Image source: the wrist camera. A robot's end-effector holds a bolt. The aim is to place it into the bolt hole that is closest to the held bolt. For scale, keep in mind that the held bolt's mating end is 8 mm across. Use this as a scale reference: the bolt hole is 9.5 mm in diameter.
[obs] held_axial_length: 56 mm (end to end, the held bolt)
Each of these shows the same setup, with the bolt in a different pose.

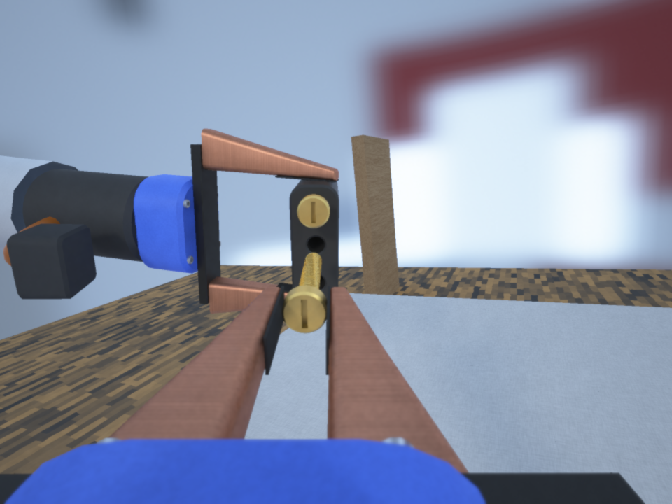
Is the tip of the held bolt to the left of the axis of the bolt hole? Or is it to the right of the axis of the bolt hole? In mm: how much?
0.0 mm
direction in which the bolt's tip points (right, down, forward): [-0.01, -0.29, 0.96]

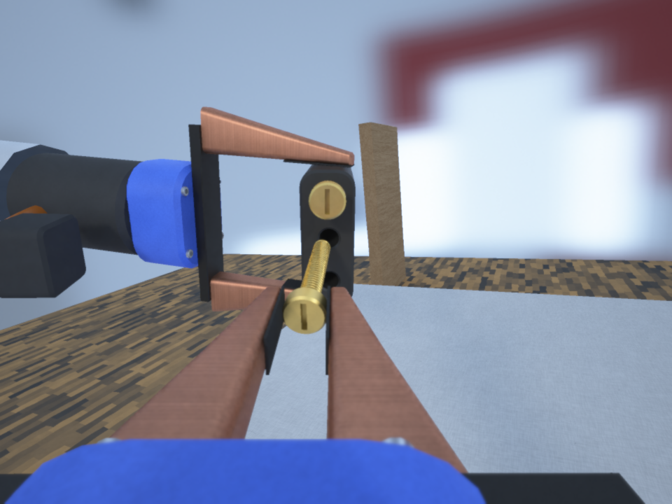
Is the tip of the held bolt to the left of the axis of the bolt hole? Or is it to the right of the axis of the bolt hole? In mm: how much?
2.7 mm left
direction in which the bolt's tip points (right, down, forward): [0.07, -0.42, 0.90]
